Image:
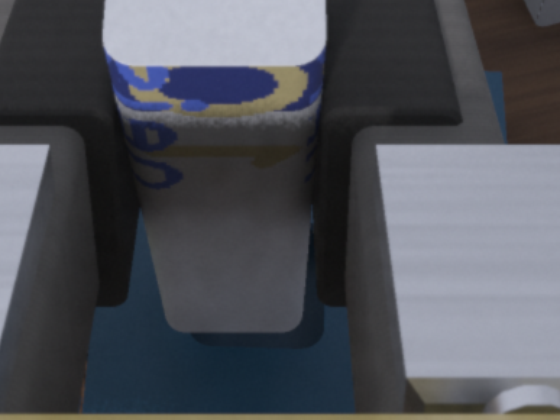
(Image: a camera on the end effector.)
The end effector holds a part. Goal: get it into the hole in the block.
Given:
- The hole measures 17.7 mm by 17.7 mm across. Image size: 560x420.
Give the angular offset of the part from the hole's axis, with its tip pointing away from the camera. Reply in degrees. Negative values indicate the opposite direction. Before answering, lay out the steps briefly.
If it were straight, the part would be seen about 21° from end-on
It's seen about 21° from end-on
Its upper end leans 21 - 21 = 0°
Answer: 0

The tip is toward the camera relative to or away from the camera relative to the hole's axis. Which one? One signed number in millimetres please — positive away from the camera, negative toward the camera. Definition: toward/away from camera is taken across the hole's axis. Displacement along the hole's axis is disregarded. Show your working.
Tip at (234, 267), hole at (257, 281)
Gap along the axis ≈ 11.3 mm
Pushed straight in, it lands at (236, 297)
Its miss has a component of 15.2 px toward the camera
Scale that way ≈ 7.27 px/mm
Offset = 15.2 / 7.27 = 2.1 mm
Answer: -2.1

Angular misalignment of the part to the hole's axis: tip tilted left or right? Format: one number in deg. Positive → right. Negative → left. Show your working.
Tip at (234, 267)
50 mm back along its center line: (221, 58)
If it were straight, that would be at (221, 58)
The difference has a component of 0.0 px left
At about 11.69 px/mm, that's 0.0 / 11.69 = 0.0 mm
Its upper end leans asin(0.0 / 50) = 0° that way
Answer: 0
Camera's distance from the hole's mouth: 15.8 cm
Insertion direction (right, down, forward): [0.00, 0.48, 0.87]
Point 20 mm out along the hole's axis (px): (256, 222)
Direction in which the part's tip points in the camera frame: [0.00, 0.48, 0.87]
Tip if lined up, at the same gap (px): (257, 250)
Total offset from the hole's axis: 3.6 mm
